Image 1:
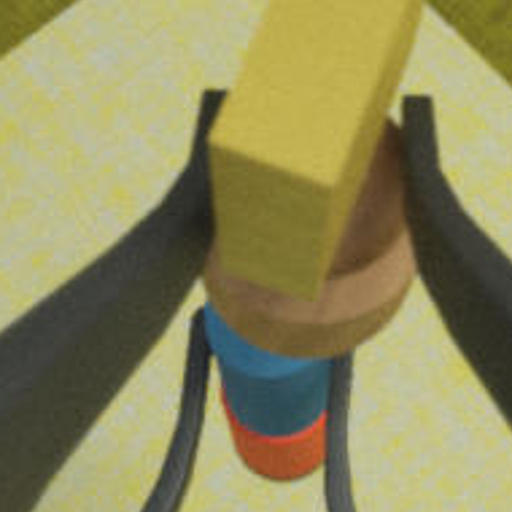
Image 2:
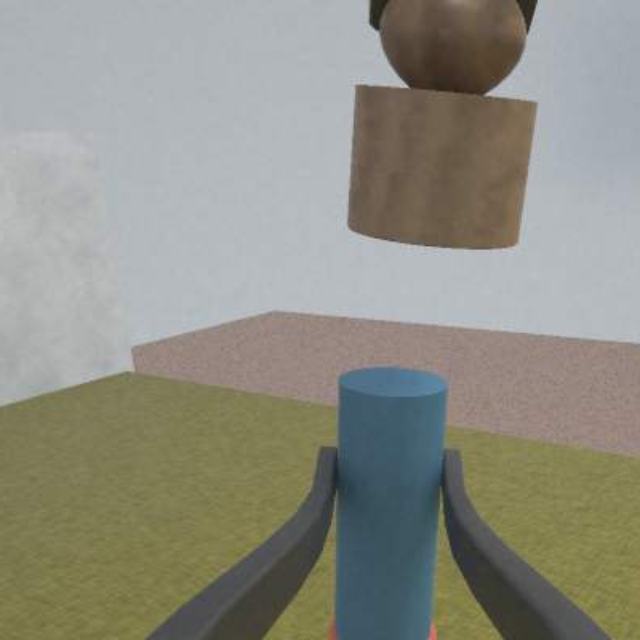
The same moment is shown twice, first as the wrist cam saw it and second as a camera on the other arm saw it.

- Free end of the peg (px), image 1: (269, 312)
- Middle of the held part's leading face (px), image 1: (307, 251)
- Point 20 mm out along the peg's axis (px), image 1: (265, 274)
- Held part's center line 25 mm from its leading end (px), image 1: (314, 195)
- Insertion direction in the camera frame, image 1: [-0.04, 0.35, 0.93]
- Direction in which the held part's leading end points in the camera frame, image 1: [-0.08, 0.32, 0.94]
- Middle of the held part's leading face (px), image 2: (432, 234)
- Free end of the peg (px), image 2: (393, 381)
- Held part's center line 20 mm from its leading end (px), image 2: (445, 106)
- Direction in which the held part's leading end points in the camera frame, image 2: [-0.09, 0.91, 0.41]
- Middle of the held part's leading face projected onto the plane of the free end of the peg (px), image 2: (424, 379)
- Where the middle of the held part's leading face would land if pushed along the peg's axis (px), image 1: (308, 301)
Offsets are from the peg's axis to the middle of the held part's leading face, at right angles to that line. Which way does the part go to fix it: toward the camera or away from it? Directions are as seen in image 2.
Toward the camera, 2.3 mm.
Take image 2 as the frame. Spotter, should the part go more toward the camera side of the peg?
Yes
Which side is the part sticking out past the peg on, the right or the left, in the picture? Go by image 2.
right
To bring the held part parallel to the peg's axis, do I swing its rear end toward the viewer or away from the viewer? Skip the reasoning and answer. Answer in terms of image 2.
Away
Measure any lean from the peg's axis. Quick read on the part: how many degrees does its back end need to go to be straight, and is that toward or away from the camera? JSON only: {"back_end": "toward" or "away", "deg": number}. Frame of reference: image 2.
{"back_end": "away", "deg": 1.7}
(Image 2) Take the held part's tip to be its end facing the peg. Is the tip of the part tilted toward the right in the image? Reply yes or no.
no
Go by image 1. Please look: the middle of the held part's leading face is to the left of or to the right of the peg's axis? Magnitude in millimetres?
5.8 mm right
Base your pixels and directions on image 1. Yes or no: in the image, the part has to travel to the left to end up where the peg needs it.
Yes
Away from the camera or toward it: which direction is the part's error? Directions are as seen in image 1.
Away from the camera.
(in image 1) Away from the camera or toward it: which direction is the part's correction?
Toward the camera.
